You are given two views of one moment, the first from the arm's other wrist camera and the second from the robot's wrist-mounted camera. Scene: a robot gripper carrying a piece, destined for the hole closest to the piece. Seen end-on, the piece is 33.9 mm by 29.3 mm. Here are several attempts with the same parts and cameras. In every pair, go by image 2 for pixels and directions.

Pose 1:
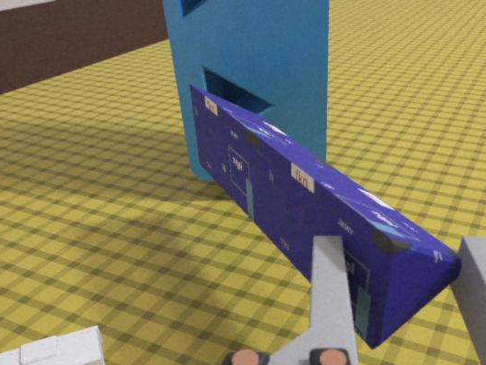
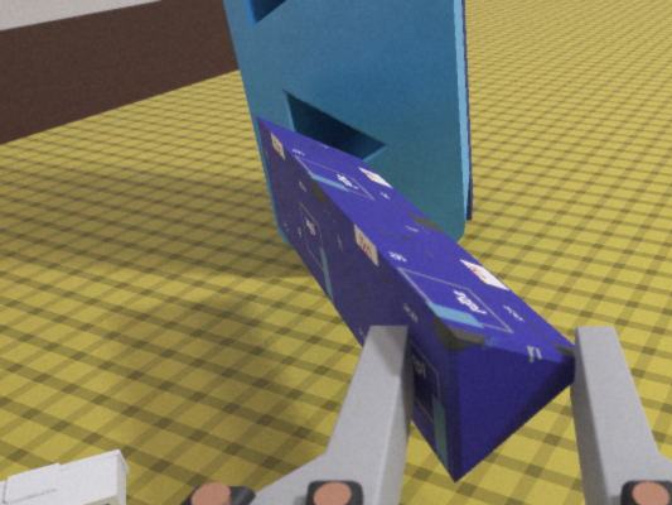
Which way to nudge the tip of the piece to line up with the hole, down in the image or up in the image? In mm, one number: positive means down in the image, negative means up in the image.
2
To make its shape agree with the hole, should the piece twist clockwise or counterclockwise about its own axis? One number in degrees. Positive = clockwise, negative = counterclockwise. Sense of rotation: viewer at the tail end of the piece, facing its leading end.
-1
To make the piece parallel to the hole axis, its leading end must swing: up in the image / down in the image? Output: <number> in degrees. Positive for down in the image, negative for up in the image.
-1
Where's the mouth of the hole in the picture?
(326, 147)
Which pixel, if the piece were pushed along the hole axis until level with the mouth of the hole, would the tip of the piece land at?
(316, 140)

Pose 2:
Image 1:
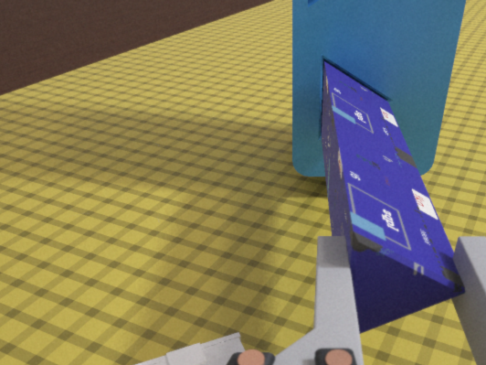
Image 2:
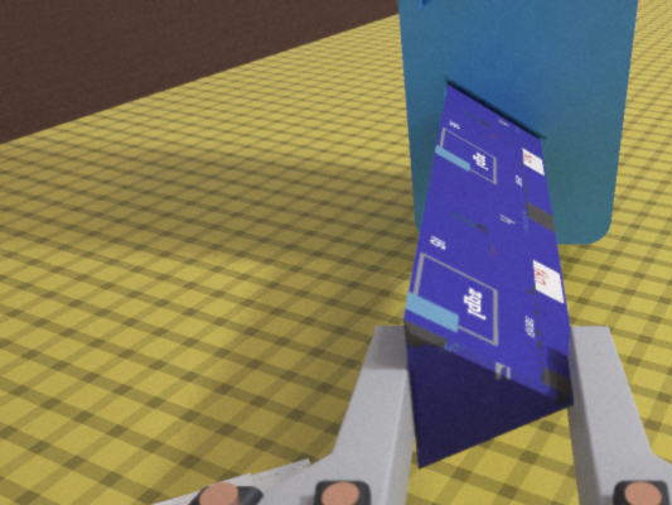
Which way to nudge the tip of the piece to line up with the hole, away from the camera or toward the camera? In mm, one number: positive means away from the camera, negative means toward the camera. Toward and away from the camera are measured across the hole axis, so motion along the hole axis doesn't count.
0
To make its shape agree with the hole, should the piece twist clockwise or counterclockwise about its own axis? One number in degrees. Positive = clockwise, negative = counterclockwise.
0
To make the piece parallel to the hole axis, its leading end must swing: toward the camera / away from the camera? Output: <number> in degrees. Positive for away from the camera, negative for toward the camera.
0
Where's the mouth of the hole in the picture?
(480, 137)
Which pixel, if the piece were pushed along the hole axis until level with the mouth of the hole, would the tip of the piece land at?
(480, 137)

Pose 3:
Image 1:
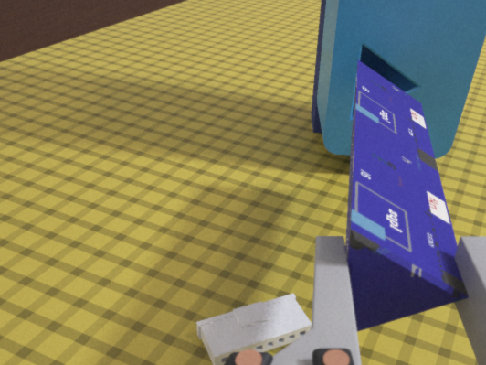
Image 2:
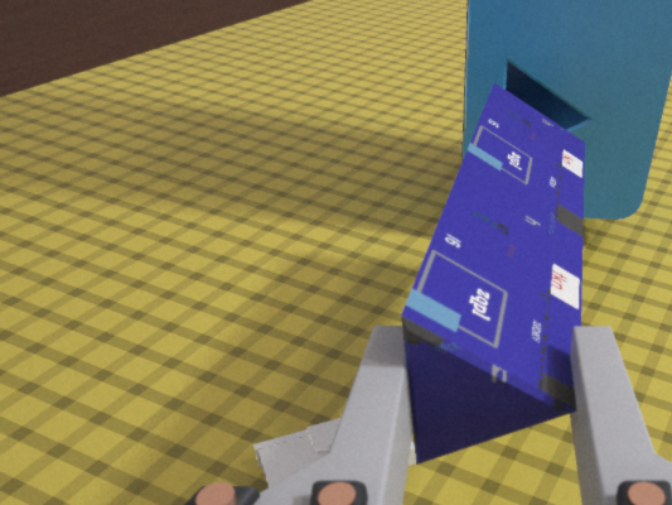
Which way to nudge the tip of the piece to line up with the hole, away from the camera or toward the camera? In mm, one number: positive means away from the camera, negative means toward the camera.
3
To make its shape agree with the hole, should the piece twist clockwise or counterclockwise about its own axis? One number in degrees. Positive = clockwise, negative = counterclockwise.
4
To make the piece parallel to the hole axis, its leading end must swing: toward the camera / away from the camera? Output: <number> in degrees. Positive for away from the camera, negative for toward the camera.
-4
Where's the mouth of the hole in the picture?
(532, 116)
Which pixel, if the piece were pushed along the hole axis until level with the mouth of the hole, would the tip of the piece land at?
(519, 111)

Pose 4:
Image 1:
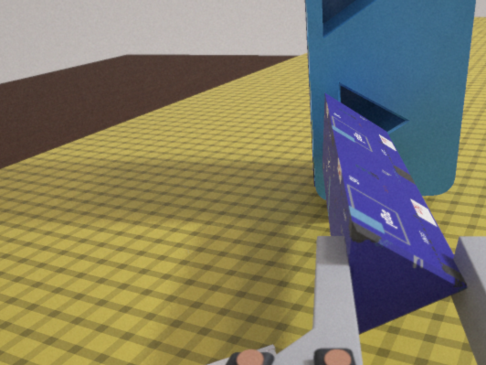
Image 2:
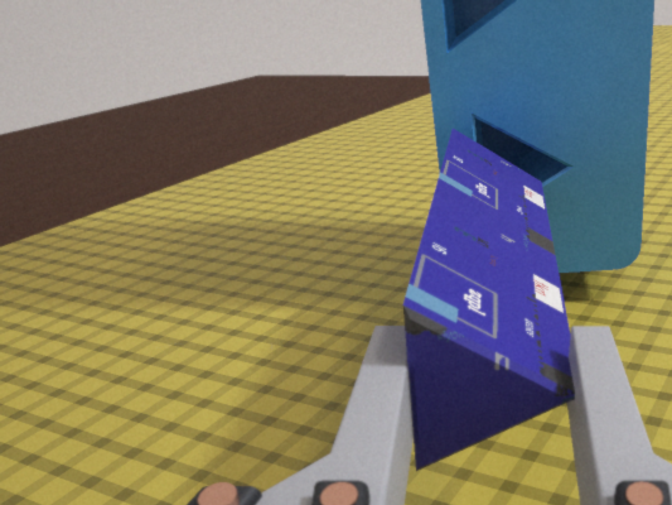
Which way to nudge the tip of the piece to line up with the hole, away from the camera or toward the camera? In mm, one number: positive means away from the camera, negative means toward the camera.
-3
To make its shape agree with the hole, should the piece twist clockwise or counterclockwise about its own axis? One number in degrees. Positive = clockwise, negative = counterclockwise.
-4
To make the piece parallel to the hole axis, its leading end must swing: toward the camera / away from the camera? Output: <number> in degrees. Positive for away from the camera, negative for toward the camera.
0
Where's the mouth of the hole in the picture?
(508, 170)
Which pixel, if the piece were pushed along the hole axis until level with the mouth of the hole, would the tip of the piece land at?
(483, 178)
